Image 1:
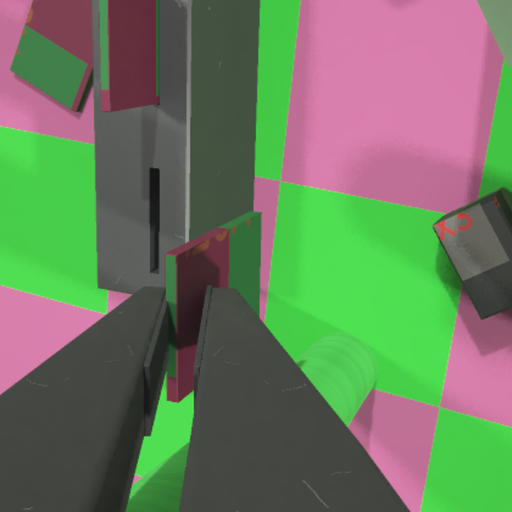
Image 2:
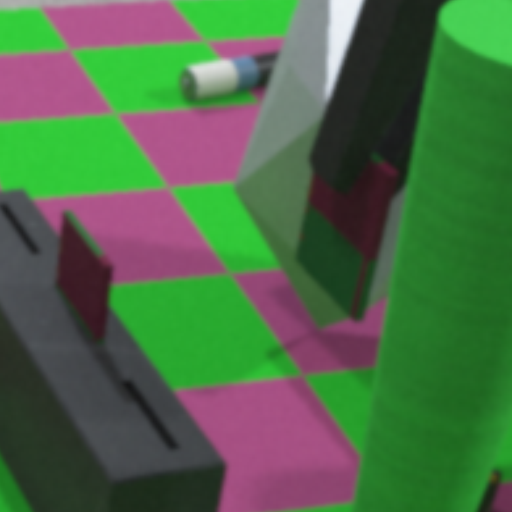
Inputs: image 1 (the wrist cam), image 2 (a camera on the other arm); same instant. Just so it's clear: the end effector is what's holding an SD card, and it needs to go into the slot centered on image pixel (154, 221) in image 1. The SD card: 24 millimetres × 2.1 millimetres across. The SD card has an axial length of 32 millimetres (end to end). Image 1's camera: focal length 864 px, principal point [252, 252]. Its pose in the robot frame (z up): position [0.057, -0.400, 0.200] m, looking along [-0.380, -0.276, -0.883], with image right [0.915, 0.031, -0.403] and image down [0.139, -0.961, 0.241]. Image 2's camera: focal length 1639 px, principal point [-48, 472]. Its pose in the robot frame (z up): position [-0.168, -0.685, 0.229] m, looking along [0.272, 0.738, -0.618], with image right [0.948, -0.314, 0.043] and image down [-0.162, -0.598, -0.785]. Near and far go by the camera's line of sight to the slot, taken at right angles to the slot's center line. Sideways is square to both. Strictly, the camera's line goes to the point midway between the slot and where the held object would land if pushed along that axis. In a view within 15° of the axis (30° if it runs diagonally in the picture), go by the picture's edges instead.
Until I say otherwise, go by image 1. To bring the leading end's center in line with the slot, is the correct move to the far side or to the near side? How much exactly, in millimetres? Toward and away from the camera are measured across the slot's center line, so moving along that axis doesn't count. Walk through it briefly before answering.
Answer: Image 1: leading end at [255, 274], slot at [154, 221]
Image 2: leading end at [328, 290], slot at [150, 414]
Let g be the gap along the axis, d the offset away from image 1's camera, and s the offset downward in image 1
s ≈ 18.9 mm
In image 1 it looks -13.3 mm out along the axis: 0.54 g + 0.84 d - 0.07 s = -13.3
In image 2 it looks 29.1 mm out along the axis: 0.81 g - 0.5 d - 0.29 s = 29.1
Solving: g = 24.3 mm, d = -29.9 mm
Answer: Far side, 29.9 mm

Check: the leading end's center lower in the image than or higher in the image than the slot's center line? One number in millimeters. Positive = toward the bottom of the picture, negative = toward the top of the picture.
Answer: 18.9

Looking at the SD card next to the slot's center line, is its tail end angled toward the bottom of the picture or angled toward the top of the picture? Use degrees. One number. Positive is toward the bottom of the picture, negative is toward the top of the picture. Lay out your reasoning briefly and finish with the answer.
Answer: Leading end at [255, 274]
30 mm back along its center line: [177, 326]
If it were straight, that would be at [177, 326]
The difference has a component of 0.0 px toward the top of the picture
At about 6.48 px/mm, that's 0.0 / 6.48 = 0.0 mm
Its tail end leans asin(0.0 / 30) = 0° that way
Answer: 0
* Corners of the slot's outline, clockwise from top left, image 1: [149, 167], [159, 168], [159, 274], [149, 272]
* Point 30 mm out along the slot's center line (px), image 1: [76, 254]
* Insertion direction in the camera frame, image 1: [0.40, -0.24, 0.88]
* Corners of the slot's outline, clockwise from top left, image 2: [120, 381], [131, 379], [181, 448], [169, 450]
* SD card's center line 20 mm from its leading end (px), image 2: [347, 200]
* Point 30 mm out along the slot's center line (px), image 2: [168, 286]
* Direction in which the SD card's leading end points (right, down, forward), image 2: [-0.04, 0.79, 0.62]
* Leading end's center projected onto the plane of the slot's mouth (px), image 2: [306, 389]
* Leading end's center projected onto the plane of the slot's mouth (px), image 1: [301, 244]
